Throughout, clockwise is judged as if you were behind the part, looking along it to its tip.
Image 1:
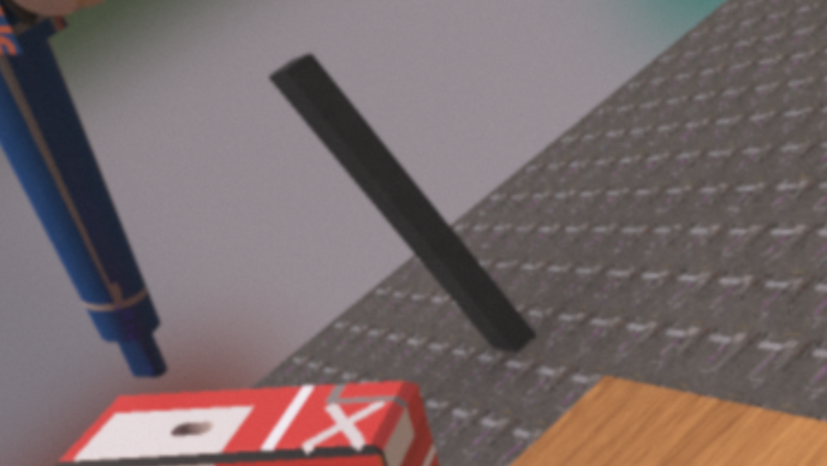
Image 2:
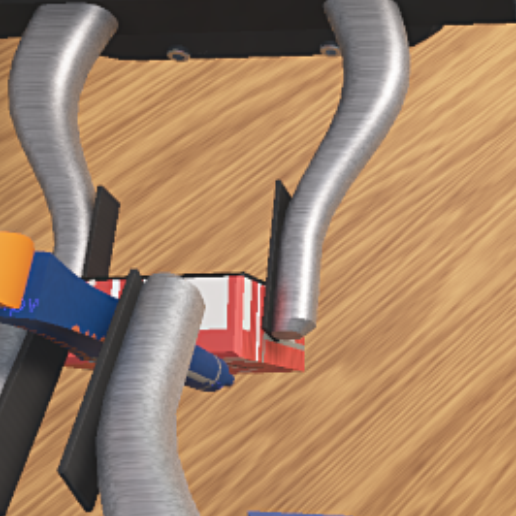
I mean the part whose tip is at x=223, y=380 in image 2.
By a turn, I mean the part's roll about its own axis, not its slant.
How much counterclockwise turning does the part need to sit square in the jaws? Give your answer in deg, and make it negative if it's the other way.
8
